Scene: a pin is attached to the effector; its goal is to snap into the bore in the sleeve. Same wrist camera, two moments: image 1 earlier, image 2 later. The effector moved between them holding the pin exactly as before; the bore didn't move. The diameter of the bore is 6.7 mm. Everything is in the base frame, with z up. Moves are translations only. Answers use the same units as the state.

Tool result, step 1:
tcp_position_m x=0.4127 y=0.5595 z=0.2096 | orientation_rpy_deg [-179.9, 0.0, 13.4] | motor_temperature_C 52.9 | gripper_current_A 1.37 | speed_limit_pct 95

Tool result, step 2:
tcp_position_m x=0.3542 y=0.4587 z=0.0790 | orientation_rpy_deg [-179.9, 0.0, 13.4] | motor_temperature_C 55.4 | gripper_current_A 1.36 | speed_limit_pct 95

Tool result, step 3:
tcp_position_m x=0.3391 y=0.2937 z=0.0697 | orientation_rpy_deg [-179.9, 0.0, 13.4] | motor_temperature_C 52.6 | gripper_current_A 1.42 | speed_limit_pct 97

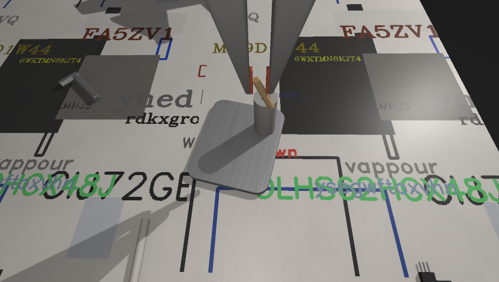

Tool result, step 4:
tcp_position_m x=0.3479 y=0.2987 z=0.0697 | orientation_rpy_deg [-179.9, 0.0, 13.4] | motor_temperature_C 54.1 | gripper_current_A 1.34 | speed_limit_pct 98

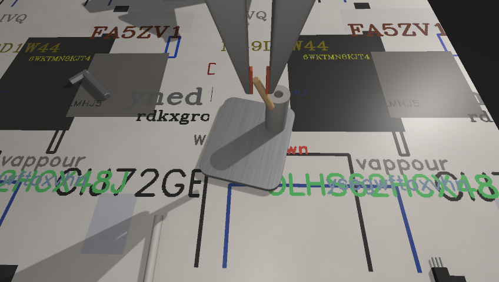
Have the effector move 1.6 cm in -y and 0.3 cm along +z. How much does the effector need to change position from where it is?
x=0.0000 y=-0.0160 z=0.0030
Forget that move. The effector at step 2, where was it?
x=0.3542 y=0.4587 z=0.0790
